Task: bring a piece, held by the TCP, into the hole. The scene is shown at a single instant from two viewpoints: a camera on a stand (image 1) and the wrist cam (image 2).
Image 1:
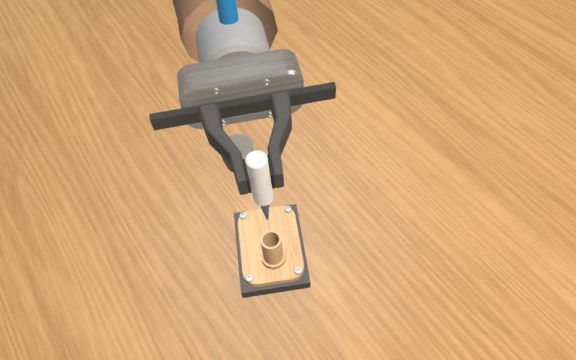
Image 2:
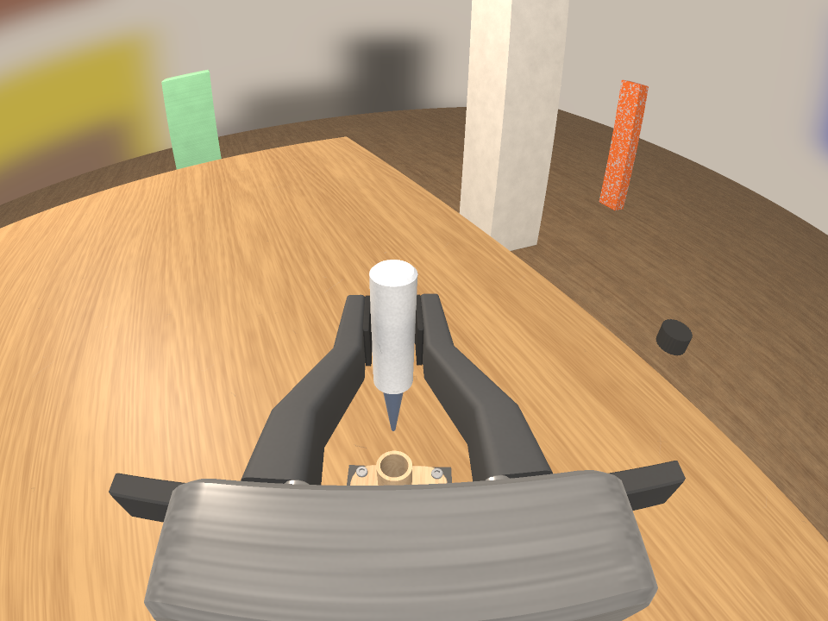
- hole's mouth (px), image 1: (270, 239)
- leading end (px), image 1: (267, 218)
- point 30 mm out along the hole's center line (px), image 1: (267, 219)
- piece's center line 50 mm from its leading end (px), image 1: (259, 178)
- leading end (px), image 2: (393, 429)
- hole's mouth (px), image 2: (394, 465)
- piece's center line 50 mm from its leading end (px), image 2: (393, 330)
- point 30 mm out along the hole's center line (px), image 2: (392, 425)
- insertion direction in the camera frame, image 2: [-0.02, 0.79, 0.61]
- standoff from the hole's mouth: 29.3 mm
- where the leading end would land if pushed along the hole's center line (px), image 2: (394, 468)
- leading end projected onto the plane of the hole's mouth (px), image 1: (270, 237)
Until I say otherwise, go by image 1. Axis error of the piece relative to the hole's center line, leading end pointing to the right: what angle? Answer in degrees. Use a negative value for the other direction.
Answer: +1
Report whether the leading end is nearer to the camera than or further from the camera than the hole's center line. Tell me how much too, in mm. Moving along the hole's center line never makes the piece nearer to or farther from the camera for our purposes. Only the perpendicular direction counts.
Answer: further, 1.5 mm
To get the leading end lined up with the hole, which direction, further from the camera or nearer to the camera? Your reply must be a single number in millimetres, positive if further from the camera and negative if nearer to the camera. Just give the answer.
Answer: -1.5
